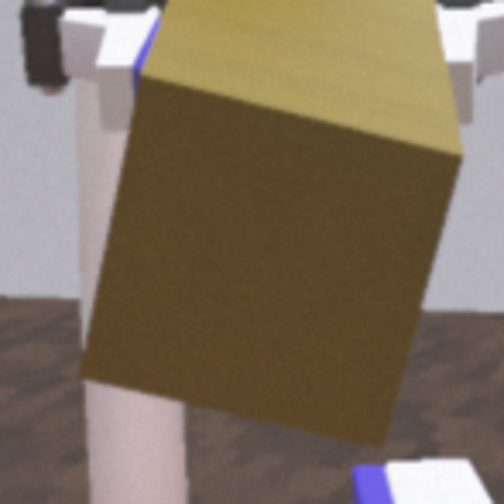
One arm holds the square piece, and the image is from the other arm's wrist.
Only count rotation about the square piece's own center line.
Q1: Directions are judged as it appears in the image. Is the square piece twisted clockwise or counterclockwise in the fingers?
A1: clockwise
